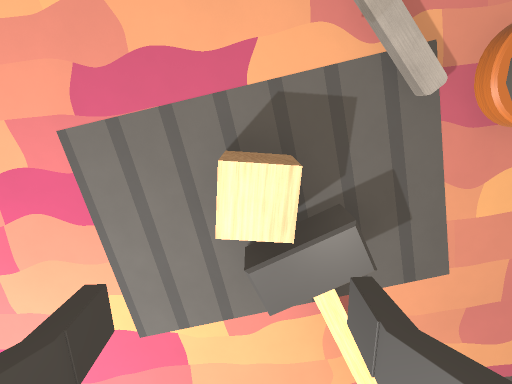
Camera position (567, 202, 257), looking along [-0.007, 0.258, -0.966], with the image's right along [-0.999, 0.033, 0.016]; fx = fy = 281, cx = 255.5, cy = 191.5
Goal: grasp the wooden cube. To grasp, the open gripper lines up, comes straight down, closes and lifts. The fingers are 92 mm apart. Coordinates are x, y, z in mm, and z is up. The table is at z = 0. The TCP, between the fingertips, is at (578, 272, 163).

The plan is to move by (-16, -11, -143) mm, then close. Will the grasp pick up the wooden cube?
Yes
